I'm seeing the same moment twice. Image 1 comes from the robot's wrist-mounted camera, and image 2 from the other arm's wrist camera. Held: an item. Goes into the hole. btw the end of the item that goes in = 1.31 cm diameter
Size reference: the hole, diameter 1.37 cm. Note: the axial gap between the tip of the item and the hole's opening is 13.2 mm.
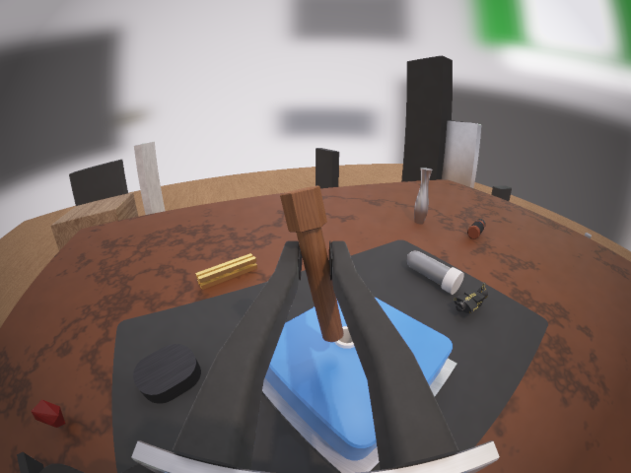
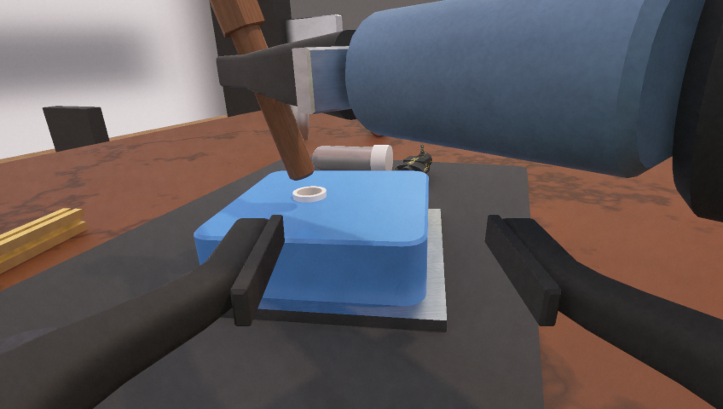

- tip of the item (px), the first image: [333, 337]
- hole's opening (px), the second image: [309, 191]

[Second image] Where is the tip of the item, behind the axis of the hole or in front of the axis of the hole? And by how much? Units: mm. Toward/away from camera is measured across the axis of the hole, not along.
in front, 16.3 mm

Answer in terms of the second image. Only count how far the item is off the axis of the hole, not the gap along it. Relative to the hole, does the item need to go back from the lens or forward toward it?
Back from the lens, 16.3 mm.
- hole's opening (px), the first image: [346, 335]
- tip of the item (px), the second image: [303, 176]
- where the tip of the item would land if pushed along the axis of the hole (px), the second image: [305, 201]
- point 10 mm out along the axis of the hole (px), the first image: [348, 325]

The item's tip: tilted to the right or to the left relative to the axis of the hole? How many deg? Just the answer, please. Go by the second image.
right, 16 degrees

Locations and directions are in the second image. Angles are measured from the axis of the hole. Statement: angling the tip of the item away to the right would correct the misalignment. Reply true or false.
false
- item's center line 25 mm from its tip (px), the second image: [283, 127]
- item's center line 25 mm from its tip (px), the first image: [325, 302]

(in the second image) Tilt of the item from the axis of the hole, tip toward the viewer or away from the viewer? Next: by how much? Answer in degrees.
toward, 3 degrees
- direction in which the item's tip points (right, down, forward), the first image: [0.21, 0.95, 0.25]
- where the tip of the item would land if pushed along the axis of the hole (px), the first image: [332, 350]
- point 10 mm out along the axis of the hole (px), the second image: [307, 173]

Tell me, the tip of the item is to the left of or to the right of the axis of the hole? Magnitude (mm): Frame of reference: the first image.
left, 8.4 mm

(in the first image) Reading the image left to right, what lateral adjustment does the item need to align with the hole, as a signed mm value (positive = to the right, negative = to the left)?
+8.4 mm
